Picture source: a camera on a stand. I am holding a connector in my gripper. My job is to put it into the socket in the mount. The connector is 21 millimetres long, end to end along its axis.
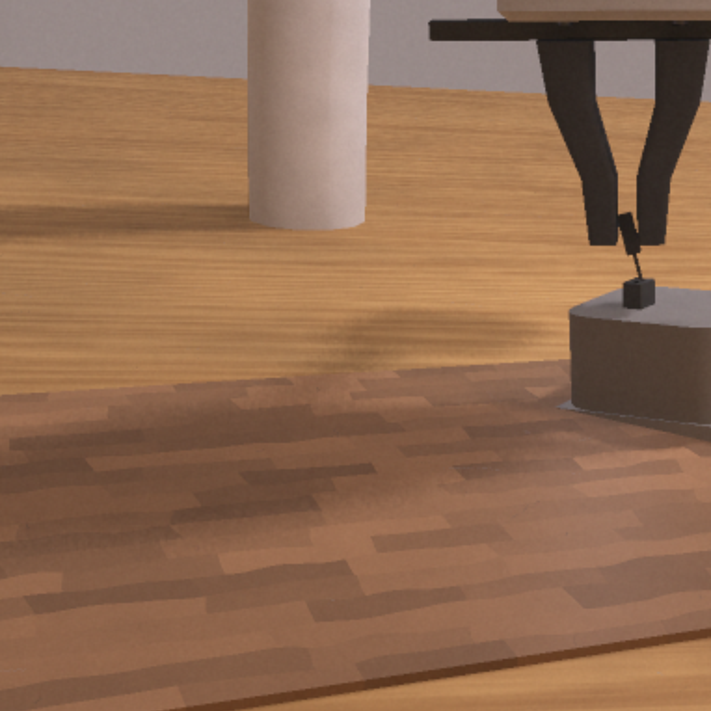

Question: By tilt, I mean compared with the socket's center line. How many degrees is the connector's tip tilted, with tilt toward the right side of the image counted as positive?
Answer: 14°

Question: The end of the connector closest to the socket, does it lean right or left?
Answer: It leans right.

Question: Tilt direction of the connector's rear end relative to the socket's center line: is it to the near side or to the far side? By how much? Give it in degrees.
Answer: Hard to tell from this view: probably between 17° to the near side and 14° to the far side. I'd look again from closer, or from another side.

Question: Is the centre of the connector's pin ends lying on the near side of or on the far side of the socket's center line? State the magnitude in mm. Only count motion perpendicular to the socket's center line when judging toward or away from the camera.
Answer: Hard to tell from this view: probably between 2.0 mm to the near side and 11.0 mm to the far side. I'd look again from closer, or from another side.

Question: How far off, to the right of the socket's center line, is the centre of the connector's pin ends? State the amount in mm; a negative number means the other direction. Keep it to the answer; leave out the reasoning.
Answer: +0.7

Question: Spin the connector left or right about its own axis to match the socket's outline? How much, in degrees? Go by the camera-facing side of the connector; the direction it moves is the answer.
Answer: Can't tell exactly from this view: probably between 77° left and 16° left. A closer look or another angle would help.
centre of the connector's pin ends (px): [640, 278]
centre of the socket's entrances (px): [638, 280]
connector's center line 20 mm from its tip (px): [624, 216]
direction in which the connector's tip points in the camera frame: [0.25, 0.96, 0.16]
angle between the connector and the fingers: 16°
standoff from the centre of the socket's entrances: 0.6 mm
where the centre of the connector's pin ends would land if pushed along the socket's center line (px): [640, 280]
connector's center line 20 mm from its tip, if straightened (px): [639, 215]
